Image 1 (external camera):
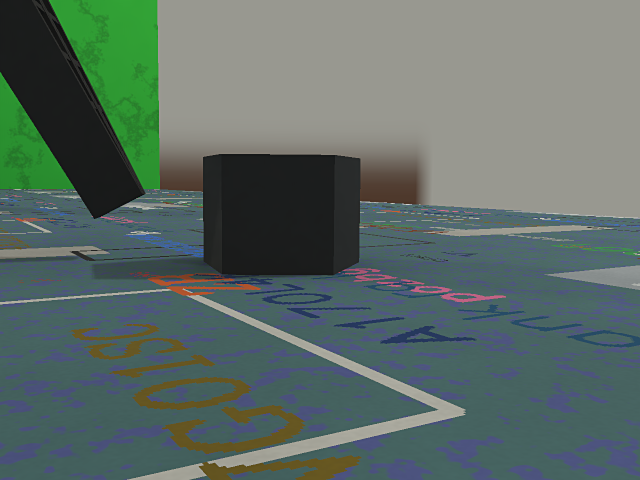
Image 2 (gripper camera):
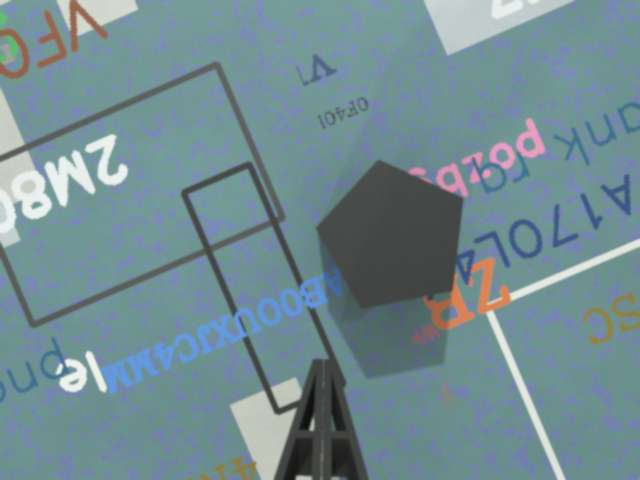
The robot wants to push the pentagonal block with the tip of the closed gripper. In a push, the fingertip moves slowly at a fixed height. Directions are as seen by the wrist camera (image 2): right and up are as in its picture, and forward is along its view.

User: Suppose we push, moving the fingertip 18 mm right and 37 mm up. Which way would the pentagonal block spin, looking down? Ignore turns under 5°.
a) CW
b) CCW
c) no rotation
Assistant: c

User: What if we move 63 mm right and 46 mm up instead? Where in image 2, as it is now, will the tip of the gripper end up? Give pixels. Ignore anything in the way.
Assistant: (512, 239)

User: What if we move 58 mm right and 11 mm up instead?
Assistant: (497, 343)
